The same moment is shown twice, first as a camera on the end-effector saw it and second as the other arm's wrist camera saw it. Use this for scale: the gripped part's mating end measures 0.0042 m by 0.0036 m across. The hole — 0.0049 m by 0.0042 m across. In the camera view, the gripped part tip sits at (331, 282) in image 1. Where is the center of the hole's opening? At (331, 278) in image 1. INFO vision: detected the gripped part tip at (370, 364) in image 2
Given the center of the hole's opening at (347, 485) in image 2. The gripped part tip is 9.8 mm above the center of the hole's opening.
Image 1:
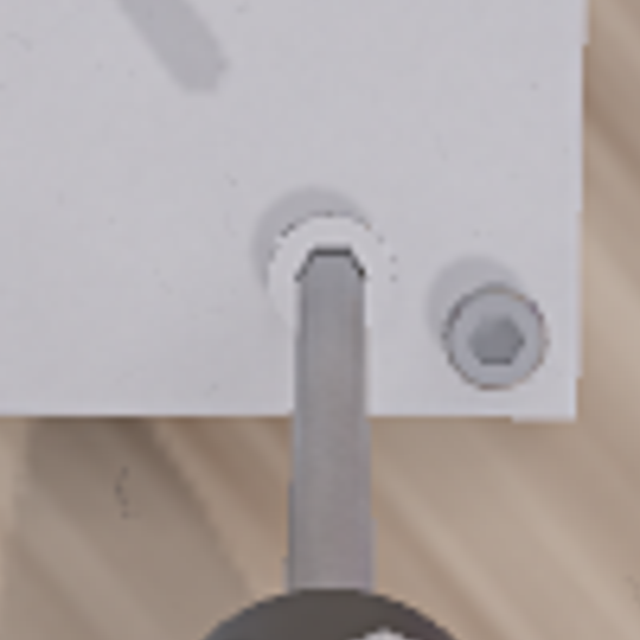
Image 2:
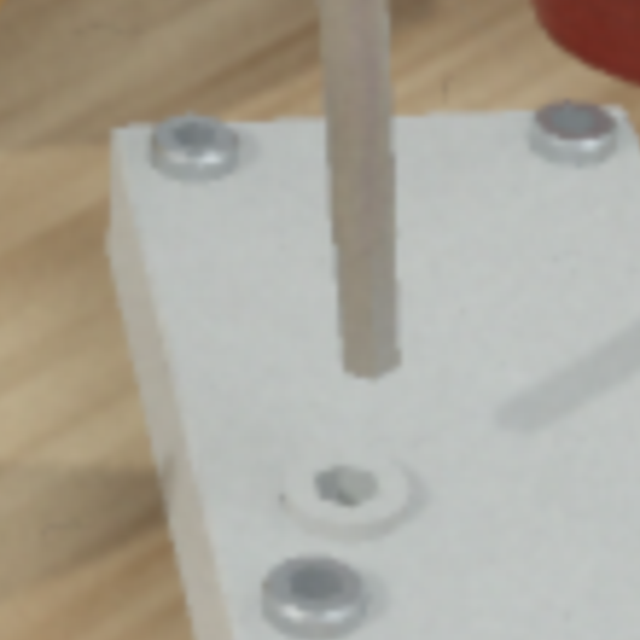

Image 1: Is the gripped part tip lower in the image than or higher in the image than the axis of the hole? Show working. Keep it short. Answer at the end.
Tip at (331, 282), hole at (331, 278)
Gap along the axis ≈ 9.8 mm
Pushed straight in, it lands at (331, 265)
Its miss has a component of 13.3 px up in the image
Scale that way ≈ 15.15 px/mm
Offset = 13.3 / 15.15 = 0.9 mm
So: Higher
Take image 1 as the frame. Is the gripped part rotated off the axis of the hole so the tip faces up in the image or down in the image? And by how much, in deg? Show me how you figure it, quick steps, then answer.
Tip at (331, 282)
50 mm back along its center line: (330, 508)
If it were straight, that would be at (330, 400)
The difference has a component of 109.0 px down in the image
At about 19.76 px/mm, that's 109.0 / 19.76 = 5.5 mm
Its tail end leans asin(5.5 / 50) = 6° that way, so its tip points up in the image
So: Up, 6 degrees
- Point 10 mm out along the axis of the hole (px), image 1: (331, 296)
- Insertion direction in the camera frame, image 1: [0.07, -0.18, 0.98]
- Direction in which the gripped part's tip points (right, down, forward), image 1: [0.07, -0.29, 0.96]
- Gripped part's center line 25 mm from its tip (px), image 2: (354, 31)
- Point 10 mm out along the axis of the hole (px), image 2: (357, 362)
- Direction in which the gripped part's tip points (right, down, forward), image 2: [0.06, 0.77, 0.63]
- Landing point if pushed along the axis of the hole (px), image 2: (360, 485)
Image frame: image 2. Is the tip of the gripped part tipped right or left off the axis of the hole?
Right
